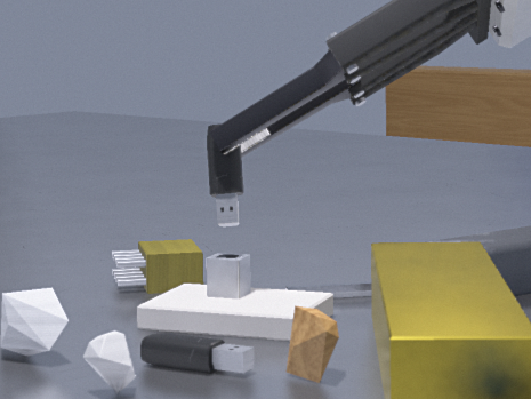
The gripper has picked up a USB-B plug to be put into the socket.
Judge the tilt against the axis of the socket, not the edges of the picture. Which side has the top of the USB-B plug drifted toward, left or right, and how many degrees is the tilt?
Left, 3°

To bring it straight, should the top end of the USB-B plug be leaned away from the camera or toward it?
Lean it 18 degrees toward the camera.

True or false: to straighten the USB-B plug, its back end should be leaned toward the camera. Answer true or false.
true
